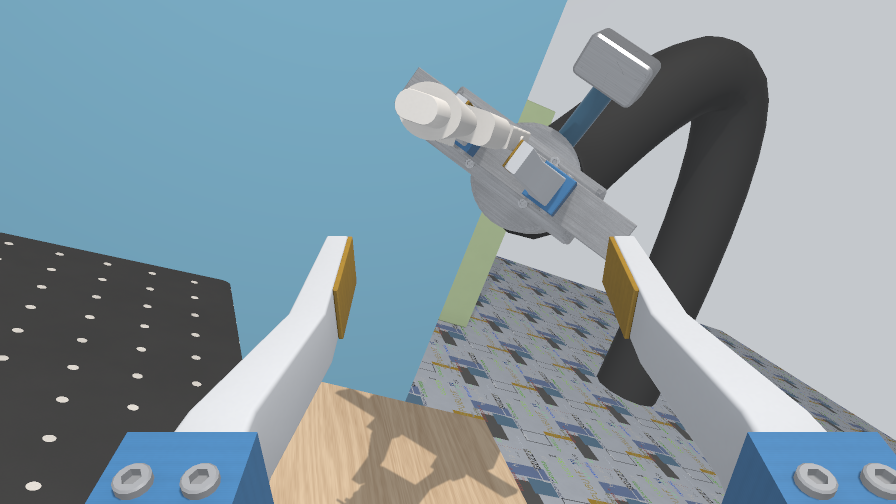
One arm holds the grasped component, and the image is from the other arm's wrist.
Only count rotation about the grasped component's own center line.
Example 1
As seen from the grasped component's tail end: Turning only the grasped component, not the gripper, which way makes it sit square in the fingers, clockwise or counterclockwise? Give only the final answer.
counterclockwise
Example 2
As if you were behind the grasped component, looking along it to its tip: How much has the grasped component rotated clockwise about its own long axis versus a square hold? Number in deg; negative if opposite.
17
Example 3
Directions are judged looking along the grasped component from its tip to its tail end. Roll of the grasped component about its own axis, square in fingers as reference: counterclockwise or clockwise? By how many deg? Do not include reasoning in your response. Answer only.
counterclockwise, 17°
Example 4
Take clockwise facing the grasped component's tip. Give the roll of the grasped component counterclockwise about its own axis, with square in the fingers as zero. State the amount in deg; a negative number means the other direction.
17
